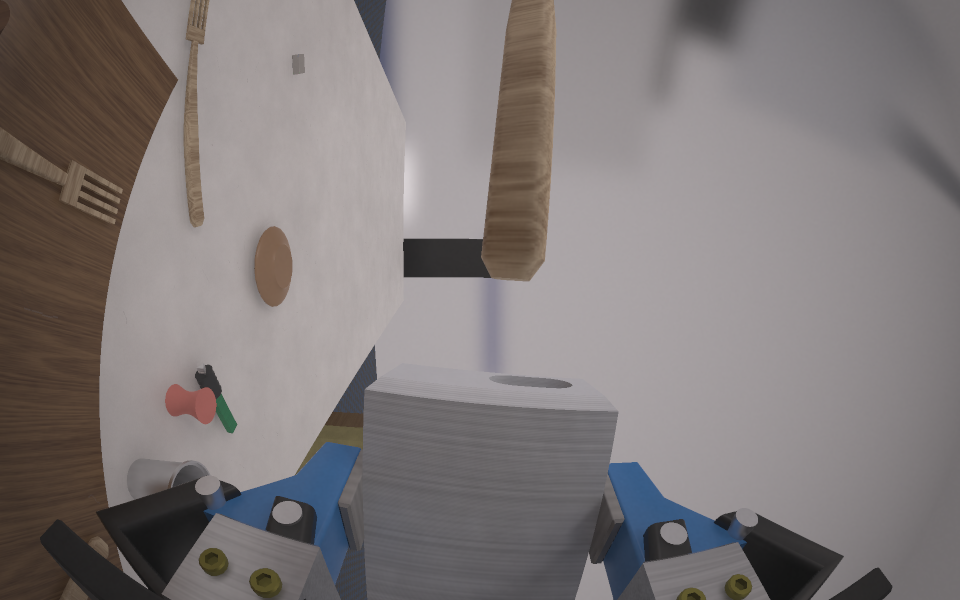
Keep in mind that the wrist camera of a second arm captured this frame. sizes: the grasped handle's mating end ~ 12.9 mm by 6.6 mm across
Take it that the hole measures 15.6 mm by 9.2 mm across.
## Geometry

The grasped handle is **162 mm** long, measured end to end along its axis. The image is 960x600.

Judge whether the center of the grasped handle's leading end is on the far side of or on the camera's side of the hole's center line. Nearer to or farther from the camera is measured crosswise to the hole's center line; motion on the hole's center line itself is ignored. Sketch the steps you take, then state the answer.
Leading end at (510, 279), hole at (530, 381)
Gap along the axis ≈ 18.7 mm
Pushed straight in, it lands at (501, 375)
Its miss has a component of 3.3 px away from the camera
Scale that way ≈ 0.97 px/mm
Offset = 3.3 / 0.97 = 3.4 mm
Answer: Far side
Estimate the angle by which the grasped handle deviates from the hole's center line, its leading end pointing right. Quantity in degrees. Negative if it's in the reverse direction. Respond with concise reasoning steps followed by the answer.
Leading end at (510, 279)
50 mm back along its center line: (528, 66)
If it were straight, that would be at (524, 63)
The difference has a component of 3.5 px right
At about 4.34 px/mm, that's 3.5 / 4.34 = 0.8 mm
Its back end leans asin(0.8 / 50) = 1° that way, so its leading end points left
Answer: -1
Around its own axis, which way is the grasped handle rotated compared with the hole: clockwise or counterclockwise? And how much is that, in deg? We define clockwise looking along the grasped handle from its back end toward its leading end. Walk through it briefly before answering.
Across its leading end, its midline runs from (492, 278) to (529, 280)
Matched to the hole, that would run from (490, 277) to (530, 281)
So it's rolled about 26° clockwise
Answer: 26° clockwise
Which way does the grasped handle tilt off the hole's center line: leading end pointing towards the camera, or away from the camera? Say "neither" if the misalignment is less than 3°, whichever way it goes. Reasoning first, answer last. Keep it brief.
If it were straight, the grasped handle would be seen about 95° from end-on
It's seen about 96° from end-on
Its back end leans 96 - 95 = 1° away from the camera, so its leading end points towards the camera
Answer: neither
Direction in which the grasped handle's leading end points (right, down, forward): [-0.11, 0.99, -0.06]
